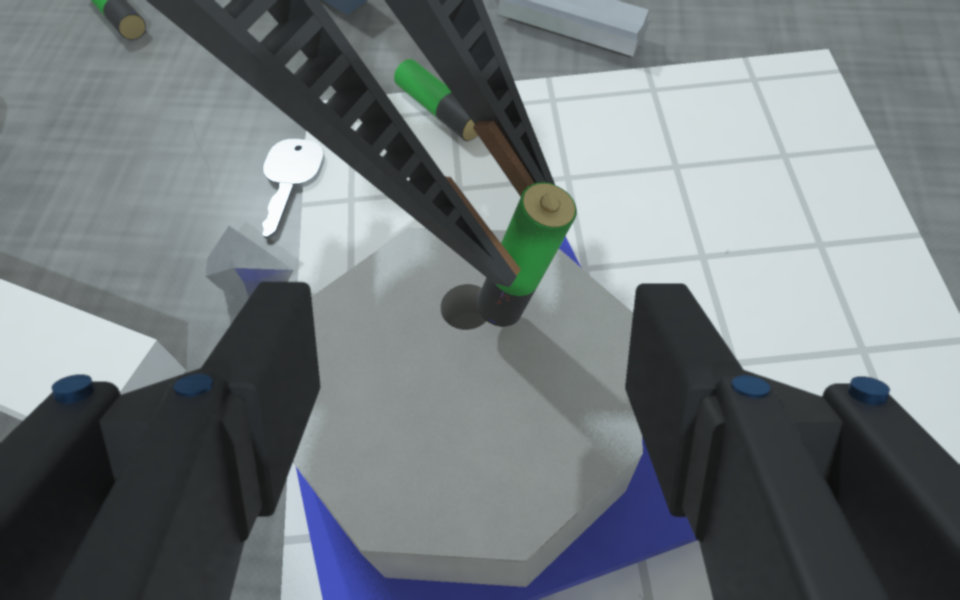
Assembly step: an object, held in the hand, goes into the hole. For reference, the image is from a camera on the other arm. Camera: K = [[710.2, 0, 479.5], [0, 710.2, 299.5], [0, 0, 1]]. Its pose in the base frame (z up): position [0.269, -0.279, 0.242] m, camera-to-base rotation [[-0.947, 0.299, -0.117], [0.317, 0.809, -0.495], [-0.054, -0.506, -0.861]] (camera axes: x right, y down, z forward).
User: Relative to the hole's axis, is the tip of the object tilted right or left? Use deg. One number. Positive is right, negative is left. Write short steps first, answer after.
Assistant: Tip at [499, 306]
50 mm back along its center line: [549, 204]
If it were straight, that would be at [493, 202]
The difference has a component of 55.8 px right
At about 4.16 px/mm, that's 55.8 / 4.16 = 13.4 mm
Its rear end leans asin(13.4 / 50) = 16° that way, so its tip points left
Final answer: -16
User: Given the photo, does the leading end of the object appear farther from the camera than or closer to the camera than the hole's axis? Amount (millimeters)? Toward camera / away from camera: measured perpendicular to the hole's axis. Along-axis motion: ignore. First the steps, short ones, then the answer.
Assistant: Tip at [499, 306], hole at [466, 306]
Gap along the axis ≈ 7.4 mm
Pushed straight in, it lands at [500, 318]
Its miss has a component of 15.1 px closer to the camera
Scale that way ≈ 2.79 px/mm
Offset = 15.1 / 2.79 = 5.4 mm
Final answer: 5.4 mm closer
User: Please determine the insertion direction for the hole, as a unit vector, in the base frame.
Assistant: [0.00, 0.00, -1.00]
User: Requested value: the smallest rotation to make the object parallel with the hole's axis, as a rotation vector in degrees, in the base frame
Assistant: [5, 15, 0]
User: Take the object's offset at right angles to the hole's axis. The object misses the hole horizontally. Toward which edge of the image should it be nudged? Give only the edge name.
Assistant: left
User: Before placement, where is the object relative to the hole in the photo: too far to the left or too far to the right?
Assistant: It's too far to the right.
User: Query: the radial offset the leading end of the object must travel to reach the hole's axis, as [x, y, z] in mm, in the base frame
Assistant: [8.5, -7.6, 0.0]
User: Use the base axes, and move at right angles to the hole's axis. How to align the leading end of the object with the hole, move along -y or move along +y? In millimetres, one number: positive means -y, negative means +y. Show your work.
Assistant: Move right ≈ -10.0 mm, along [-0.97, 0.24, 0.00]
Move farther from the camera ≈ 5.4 mm, along [-0.24, -0.97, 0.00]
y: -10.0 × 0.24 + 5.4 × -0.97 = -7.6 mm
Final answer: +7.6
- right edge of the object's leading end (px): [522, 307]
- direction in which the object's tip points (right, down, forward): [-0.22, 0.50, 0.84]
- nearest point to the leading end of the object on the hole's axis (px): [465, 294]
